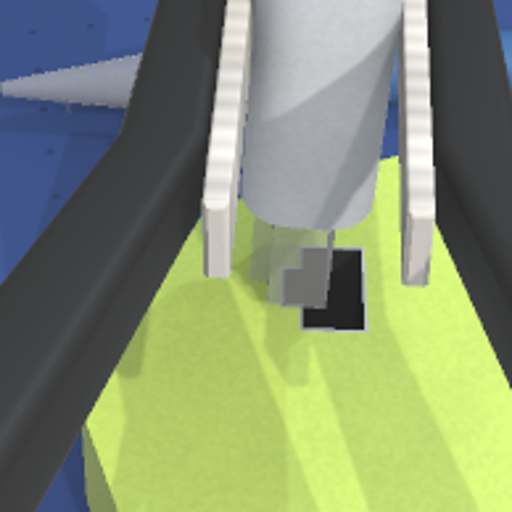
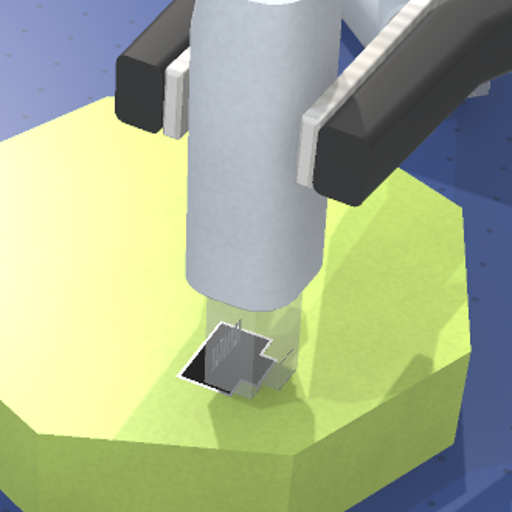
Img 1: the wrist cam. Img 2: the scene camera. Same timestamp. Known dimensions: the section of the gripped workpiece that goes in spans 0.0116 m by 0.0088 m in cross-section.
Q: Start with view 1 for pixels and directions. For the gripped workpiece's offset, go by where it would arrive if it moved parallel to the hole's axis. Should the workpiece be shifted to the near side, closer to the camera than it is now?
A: Yes

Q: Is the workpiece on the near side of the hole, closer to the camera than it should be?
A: No

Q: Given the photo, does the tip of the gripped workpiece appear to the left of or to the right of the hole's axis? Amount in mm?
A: left, 4.1 mm

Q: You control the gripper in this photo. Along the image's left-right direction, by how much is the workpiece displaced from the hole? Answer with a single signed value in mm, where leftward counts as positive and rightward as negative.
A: +4.1 mm

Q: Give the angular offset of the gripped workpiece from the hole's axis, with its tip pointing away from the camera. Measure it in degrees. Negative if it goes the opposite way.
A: 1

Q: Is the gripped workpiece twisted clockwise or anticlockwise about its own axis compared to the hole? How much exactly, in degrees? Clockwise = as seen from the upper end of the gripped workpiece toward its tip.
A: clockwise, 2 degrees

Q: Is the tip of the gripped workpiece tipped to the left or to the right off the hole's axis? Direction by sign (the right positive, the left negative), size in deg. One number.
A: -2
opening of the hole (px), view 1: [332, 288]
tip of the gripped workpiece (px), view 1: [298, 267]
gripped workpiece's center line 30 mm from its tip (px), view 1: [319, 75]
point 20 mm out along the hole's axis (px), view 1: [342, 162]
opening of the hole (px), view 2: [225, 358]
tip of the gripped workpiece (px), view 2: [249, 366]
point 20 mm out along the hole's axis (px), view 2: [234, 234]
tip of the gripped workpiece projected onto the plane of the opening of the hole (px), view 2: [248, 375]
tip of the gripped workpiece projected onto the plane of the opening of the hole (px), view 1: [297, 276]

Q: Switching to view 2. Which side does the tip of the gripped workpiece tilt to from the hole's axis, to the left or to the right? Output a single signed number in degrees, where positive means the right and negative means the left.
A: 1
